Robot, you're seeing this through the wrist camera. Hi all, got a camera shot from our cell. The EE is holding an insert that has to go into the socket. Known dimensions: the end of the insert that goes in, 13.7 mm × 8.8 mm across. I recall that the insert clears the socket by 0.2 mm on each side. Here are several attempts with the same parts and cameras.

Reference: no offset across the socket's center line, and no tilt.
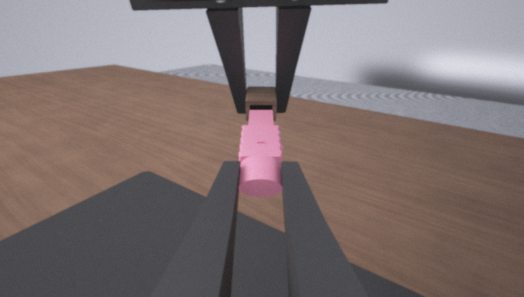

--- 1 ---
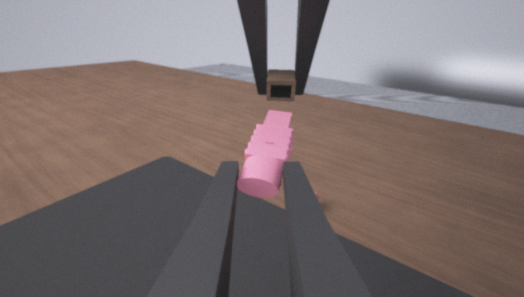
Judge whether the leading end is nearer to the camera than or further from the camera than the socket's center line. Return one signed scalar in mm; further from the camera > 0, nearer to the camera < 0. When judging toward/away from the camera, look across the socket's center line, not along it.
5
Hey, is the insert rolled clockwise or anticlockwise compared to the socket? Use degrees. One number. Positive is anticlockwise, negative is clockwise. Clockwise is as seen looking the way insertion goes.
-1.1
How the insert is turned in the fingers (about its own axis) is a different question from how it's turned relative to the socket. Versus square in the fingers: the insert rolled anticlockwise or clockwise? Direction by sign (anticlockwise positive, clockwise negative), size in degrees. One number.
-1.1
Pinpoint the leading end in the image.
(280, 117)
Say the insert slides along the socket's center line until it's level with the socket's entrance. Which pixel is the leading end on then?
(280, 98)
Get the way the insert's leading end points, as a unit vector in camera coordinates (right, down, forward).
[0.22, -0.57, 0.79]

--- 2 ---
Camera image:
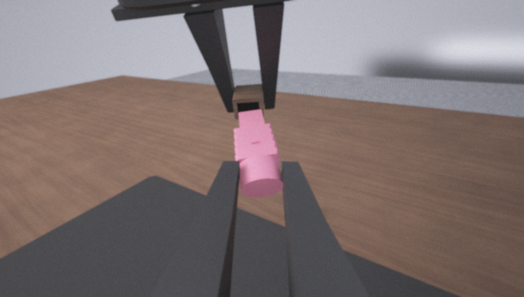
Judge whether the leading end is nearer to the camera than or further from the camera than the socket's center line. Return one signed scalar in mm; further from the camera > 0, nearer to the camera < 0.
0
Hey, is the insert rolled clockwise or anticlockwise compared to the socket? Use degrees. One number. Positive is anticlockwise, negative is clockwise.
1.8
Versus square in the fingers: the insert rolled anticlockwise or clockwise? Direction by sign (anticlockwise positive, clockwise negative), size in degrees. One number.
6.3
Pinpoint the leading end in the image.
(250, 117)
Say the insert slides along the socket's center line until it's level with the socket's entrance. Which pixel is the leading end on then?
(251, 108)
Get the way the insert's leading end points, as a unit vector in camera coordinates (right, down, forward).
[-0.10, -0.58, 0.81]

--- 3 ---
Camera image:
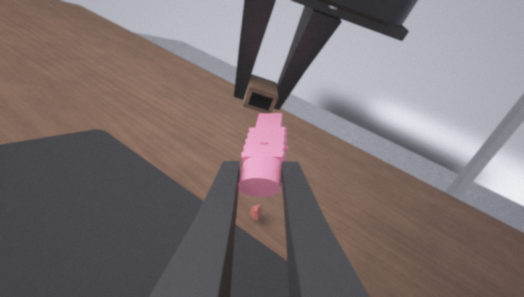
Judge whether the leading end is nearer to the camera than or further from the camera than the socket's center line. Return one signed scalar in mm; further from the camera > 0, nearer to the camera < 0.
6
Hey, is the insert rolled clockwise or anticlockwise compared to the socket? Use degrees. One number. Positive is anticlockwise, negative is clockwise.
23.8
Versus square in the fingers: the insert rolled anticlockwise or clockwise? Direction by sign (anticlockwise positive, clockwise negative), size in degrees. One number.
4.9
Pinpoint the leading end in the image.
(270, 119)
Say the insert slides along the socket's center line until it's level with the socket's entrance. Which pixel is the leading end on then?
(270, 110)
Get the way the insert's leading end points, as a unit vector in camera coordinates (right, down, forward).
[0.12, -0.55, 0.83]

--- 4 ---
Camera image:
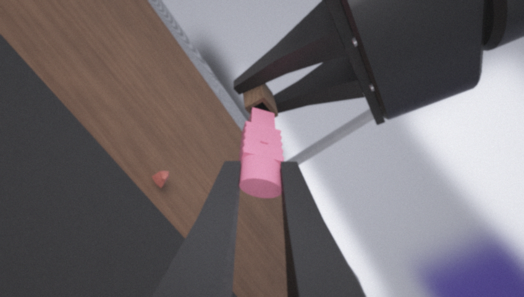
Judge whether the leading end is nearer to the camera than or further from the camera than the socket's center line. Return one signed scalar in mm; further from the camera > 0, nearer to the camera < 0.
-3
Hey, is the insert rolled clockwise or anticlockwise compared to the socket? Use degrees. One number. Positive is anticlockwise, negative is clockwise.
40.9
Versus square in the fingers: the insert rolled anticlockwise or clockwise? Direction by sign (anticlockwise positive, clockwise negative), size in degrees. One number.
-16.7
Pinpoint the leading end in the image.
(261, 116)
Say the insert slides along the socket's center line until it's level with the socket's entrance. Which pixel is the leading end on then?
(259, 109)
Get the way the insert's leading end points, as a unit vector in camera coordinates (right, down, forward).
[0.01, -0.59, 0.81]

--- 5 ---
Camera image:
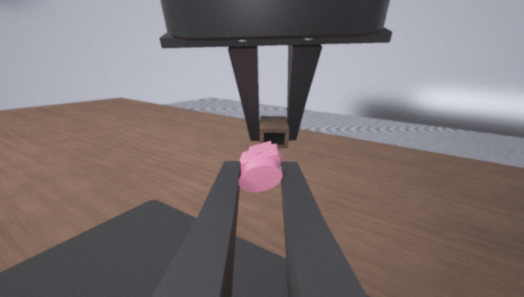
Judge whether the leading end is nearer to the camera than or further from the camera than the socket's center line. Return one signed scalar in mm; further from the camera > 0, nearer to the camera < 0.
3
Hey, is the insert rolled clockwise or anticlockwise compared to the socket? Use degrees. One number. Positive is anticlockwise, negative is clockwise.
16.0
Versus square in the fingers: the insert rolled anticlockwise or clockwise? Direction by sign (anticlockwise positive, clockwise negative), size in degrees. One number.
15.8
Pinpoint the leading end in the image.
(262, 150)
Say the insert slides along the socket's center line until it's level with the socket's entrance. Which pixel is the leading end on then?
(262, 143)
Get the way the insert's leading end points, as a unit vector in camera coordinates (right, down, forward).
[0.02, -0.18, 0.98]

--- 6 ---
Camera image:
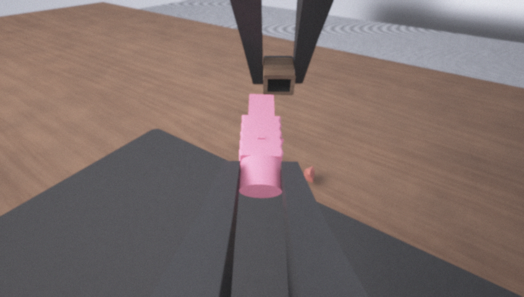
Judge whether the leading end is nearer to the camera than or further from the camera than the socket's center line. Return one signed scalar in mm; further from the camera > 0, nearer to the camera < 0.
0
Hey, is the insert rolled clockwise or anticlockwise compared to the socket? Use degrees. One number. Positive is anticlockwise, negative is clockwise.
-2.3
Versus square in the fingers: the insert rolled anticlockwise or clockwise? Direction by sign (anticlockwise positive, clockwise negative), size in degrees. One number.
-2.3
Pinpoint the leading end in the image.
(261, 100)
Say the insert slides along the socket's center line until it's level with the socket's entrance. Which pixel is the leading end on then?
(261, 86)
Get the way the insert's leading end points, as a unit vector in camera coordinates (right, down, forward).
[0.01, -0.75, 0.66]

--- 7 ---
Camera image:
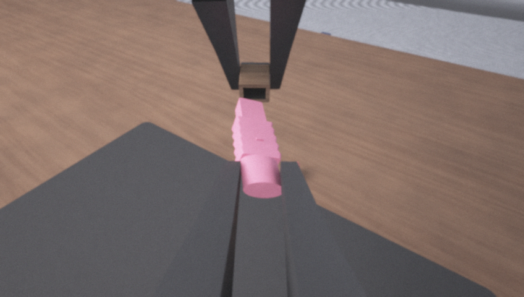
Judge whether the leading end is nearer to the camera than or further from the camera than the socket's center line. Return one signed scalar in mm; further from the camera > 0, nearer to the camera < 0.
-2
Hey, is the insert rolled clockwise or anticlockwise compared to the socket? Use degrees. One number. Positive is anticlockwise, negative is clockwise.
-19.9
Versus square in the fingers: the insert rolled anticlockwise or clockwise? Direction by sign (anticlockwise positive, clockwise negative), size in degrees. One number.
-19.3
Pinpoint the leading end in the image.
(248, 105)
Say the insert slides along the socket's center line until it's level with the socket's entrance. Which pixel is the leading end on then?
(249, 90)
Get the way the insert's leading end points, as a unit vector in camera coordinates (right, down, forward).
[-0.13, -0.69, 0.71]
